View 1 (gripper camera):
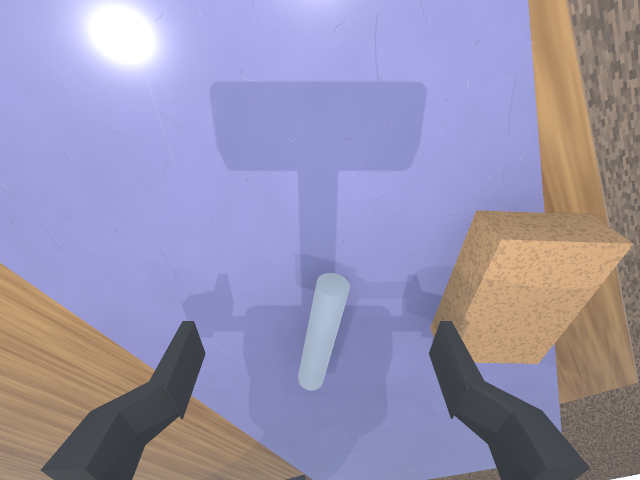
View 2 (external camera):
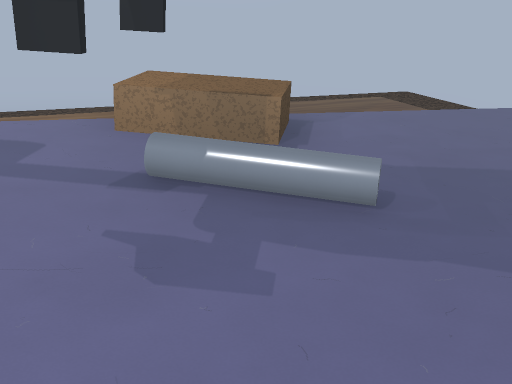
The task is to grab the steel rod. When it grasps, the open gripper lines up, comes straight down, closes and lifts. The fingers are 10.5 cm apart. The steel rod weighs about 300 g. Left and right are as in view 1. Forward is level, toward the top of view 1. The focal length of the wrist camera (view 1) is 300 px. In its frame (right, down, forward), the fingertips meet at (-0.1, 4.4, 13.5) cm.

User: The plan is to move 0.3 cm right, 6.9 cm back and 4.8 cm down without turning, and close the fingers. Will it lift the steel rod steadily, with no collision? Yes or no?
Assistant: No
